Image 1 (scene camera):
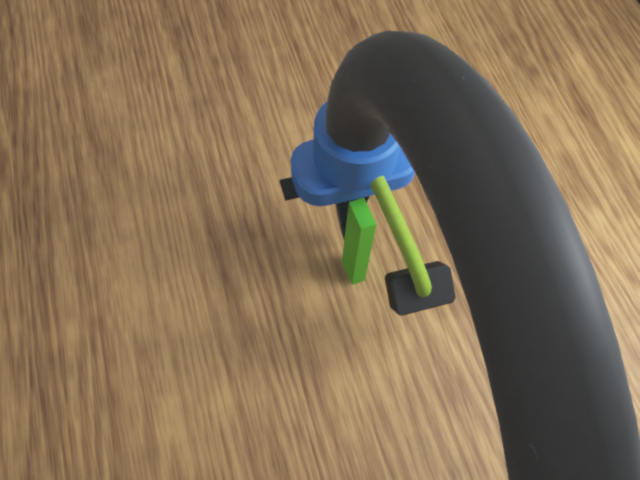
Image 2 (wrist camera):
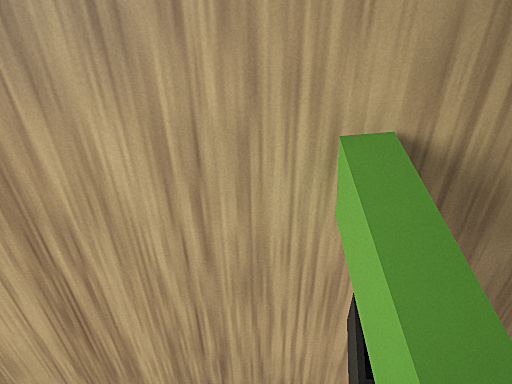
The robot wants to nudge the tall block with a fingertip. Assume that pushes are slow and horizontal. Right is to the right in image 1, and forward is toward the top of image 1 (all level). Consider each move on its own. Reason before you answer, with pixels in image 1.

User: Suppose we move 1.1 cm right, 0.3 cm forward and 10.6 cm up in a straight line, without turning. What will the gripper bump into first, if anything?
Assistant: Path of the gripper's tip: [345, 235] to [363, 179]
Height above the table: 2.1 cm to 12.6 cm
Nothing is in the way.
Answer: Nothing

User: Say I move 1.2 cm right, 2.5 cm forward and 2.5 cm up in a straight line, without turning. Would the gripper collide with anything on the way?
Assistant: Path of the gripper's tip: [345, 235] to [357, 203]
Height above the table: 2.1 cm to 4.6 cm
Nothing is in the way.
Answer: No.
